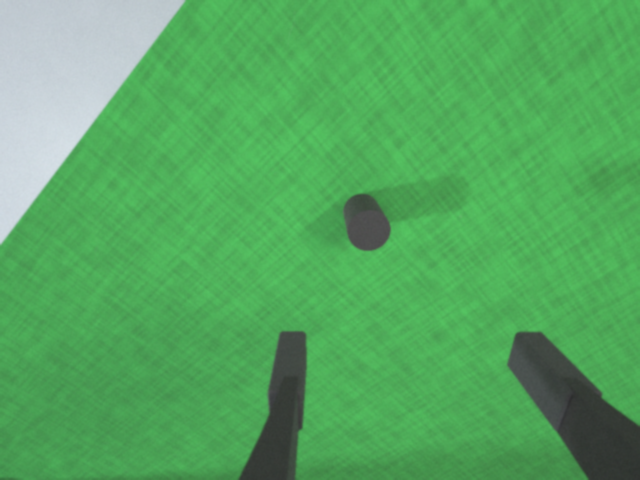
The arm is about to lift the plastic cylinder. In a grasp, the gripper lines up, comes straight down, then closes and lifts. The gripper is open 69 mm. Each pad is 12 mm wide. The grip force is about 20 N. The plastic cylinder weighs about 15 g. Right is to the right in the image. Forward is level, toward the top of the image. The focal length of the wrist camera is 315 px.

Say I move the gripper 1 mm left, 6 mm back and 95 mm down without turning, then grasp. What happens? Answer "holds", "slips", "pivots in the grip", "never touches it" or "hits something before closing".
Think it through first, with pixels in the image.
Open fingertips: (313, 252) and (423, 252)
Their height above the table: 17 mm
Way in: clear.
Between the pads: nothing. They close 4 mm to the side of it.
Answer: never touches it
